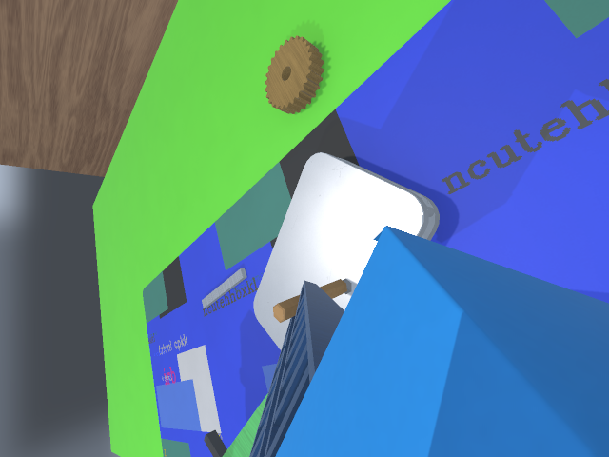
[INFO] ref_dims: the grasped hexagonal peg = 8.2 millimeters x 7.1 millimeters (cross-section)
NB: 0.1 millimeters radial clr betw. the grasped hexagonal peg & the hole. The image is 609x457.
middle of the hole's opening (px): [345, 286]
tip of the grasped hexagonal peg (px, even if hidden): [341, 286]
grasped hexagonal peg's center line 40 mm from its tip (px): [285, 310]
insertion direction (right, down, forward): [0.68, 0.01, 0.73]
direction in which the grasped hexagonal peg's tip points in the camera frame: [0.69, -0.10, 0.72]
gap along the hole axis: 3 mm
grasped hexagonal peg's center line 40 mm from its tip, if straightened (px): [285, 300]
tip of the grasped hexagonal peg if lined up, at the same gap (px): [342, 287]
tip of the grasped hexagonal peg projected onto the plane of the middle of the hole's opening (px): [344, 285]
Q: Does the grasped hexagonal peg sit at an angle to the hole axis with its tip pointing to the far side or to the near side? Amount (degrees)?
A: near side, 3°
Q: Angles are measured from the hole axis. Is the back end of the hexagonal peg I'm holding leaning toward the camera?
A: No.
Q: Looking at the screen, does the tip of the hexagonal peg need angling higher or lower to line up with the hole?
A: Lower
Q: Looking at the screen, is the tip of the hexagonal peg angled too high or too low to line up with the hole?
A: Too high
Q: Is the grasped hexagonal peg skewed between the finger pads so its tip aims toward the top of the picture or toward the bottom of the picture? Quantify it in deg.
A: up, 6°
